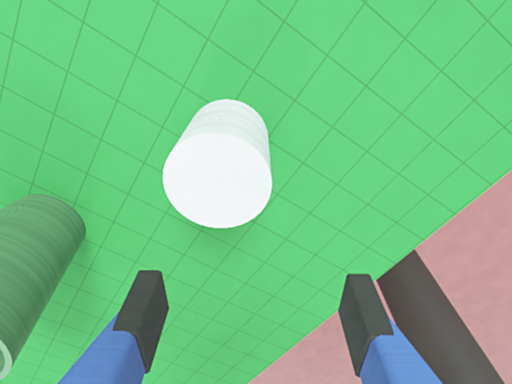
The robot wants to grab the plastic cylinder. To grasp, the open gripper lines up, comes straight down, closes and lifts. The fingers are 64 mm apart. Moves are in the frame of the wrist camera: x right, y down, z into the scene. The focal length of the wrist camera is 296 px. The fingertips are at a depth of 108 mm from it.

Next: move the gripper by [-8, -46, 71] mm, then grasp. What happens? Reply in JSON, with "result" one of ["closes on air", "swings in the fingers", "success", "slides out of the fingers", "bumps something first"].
{"result": "bumps something first"}

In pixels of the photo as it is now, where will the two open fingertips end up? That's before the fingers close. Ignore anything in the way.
[189, 174] and [295, 176]

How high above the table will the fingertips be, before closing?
37 mm
